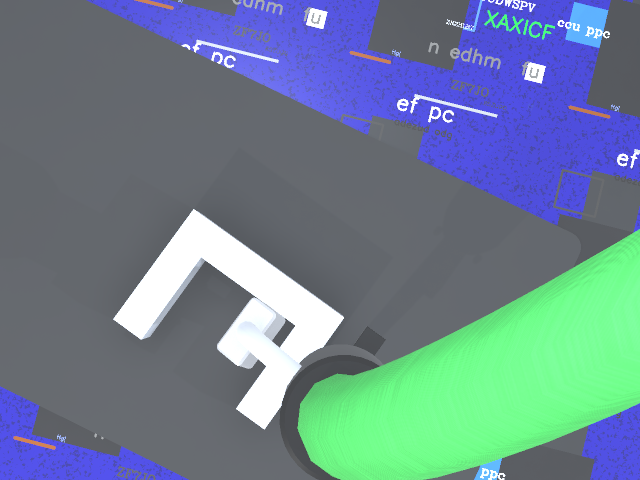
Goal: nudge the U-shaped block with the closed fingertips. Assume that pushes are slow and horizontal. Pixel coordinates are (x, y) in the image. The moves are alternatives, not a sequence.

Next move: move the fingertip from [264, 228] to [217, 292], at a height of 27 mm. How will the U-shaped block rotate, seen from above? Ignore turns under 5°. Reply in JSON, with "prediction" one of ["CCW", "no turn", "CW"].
{"prediction": "CCW"}

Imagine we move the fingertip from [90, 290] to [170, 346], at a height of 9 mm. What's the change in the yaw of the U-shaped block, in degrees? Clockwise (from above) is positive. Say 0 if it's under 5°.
-18

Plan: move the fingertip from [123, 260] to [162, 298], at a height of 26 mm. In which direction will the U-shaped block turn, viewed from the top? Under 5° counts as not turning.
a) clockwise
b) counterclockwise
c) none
b

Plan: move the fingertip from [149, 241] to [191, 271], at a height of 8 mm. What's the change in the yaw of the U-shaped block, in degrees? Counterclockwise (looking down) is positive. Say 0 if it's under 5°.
0

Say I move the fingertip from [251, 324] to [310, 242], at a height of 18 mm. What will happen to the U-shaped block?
It slides, and turns counterclockwise by about 15° (seen from above).

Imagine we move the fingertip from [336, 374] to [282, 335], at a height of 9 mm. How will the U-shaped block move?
It slides along with almost no turn.

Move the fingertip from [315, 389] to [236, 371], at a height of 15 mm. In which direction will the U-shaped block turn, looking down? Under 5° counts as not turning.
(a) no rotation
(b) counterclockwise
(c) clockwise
c

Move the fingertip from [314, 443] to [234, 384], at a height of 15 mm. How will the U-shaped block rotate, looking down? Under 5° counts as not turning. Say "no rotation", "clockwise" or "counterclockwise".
clockwise

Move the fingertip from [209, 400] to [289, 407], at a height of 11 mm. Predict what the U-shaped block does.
It slides, and turns counterclockwise by about 20° (seen from above).

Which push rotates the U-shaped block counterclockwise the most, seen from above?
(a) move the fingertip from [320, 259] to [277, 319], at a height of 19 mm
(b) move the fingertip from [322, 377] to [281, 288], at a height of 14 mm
(b)

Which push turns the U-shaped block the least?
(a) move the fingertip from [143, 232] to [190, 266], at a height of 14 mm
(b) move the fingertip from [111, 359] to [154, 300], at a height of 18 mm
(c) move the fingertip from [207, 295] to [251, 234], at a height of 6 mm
(a)
